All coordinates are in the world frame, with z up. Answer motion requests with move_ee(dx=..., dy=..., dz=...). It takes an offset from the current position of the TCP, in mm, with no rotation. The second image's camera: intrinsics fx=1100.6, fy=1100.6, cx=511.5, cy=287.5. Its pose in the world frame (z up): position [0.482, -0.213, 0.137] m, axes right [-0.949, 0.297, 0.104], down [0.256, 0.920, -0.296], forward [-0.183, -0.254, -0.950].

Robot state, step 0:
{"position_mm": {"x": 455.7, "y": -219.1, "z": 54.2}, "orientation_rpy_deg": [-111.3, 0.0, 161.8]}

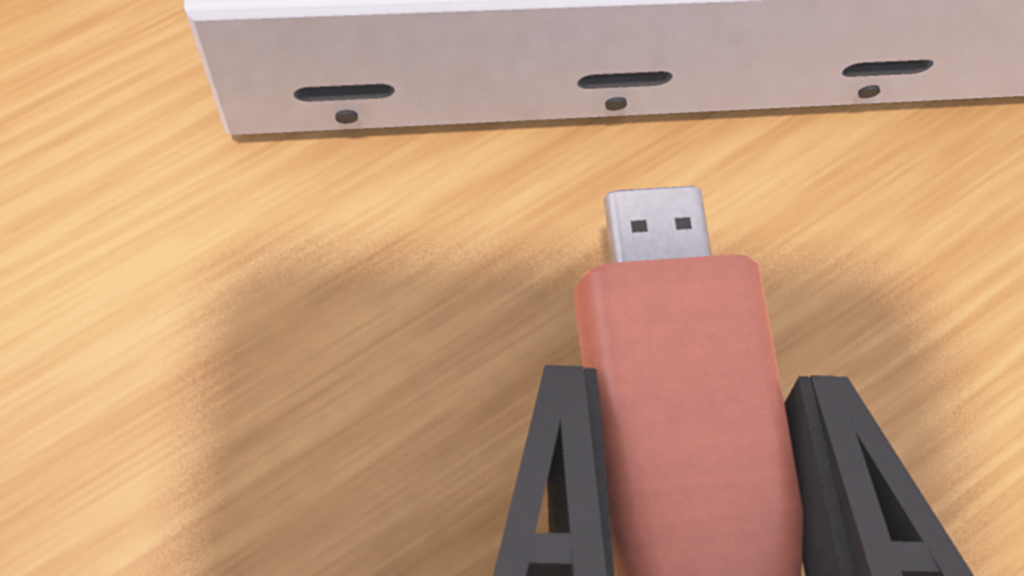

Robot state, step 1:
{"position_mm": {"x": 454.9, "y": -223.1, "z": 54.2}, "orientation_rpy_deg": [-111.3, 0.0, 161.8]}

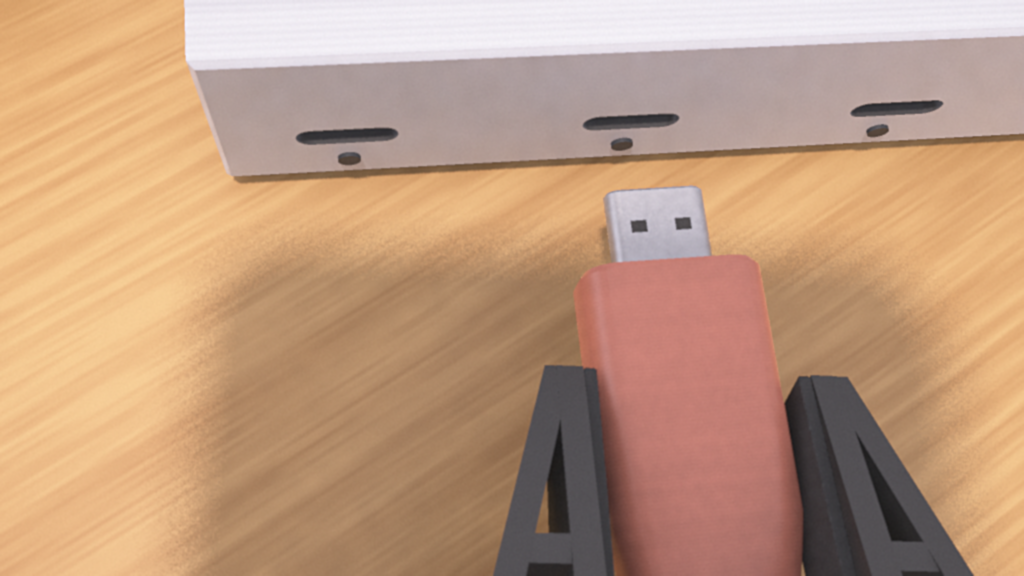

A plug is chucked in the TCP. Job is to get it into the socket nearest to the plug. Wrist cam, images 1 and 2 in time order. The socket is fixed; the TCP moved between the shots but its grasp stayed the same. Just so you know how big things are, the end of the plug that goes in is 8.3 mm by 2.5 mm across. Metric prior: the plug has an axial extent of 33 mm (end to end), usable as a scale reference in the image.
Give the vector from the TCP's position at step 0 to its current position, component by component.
{"x": -0.8, "y": -4.0, "z": 0.0}
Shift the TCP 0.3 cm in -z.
move_ee(dx=0.0, dy=0.0, dz=-3.0)
